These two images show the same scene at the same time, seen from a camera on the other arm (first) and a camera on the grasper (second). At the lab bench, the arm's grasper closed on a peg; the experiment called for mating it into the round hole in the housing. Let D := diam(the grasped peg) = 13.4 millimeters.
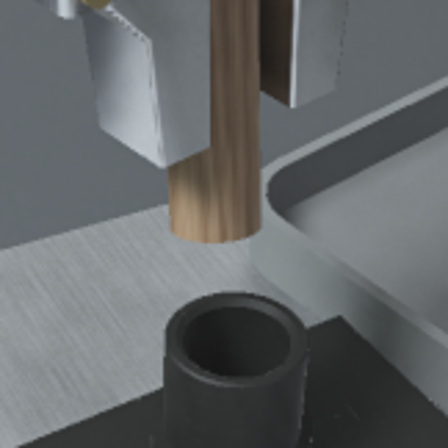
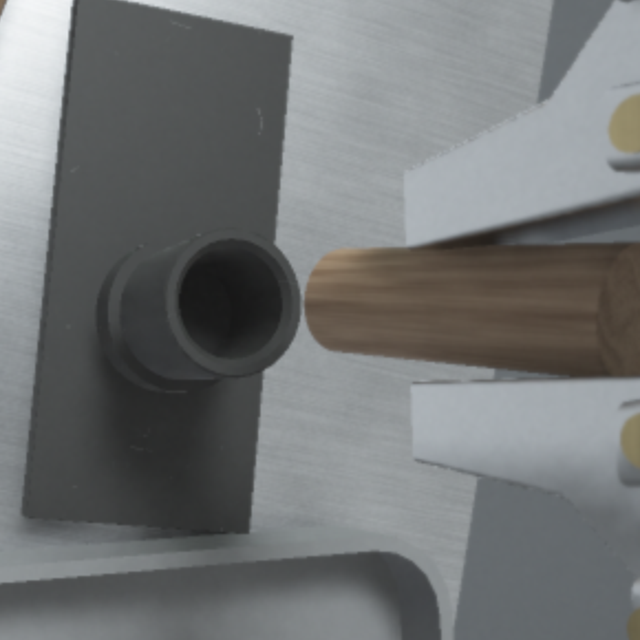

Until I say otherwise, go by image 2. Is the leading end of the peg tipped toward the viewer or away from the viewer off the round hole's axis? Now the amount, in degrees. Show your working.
If it were straight, the peg would be seen about 34° from end-on
It's seen about 48° from end-on
Its tail end leans 48 - 34 = 14° away from the viewer, so its leading end points toward the viewer
So: 14° toward

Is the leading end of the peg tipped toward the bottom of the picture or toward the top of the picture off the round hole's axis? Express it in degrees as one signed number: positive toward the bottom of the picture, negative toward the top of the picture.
-10

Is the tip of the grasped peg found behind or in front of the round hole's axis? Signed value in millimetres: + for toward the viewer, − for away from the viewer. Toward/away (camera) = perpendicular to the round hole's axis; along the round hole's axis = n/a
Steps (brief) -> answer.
Image 2: leading end at (341, 300), round hole at (234, 302)
Image 1: leading end at (215, 226), round hole at (237, 336)
Let g be the gap along the axis, d the offset away from image 2's camera, and s the offset downward in image 2
s ≈ 2.6 mm
In image 2 it looks 13.2 mm out along the axis: 0.46 g + 0.89 d - 0.02 s = 13.2
In image 1 it looks 15.7 mm out along the axis: 0.76 g + 0.39 d + 0.52 s = 15.7
Solving: g = 15.3 mm, d = 7.0 mm
So: -7.0
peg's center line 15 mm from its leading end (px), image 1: (212, 124)
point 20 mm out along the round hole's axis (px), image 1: (243, 228)
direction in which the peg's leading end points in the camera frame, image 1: [0.02, 0.86, 0.51]
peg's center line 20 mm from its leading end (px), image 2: (485, 306)
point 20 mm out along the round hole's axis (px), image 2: (310, 285)
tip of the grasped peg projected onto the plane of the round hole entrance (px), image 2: (280, 311)
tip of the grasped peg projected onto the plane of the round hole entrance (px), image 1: (212, 308)
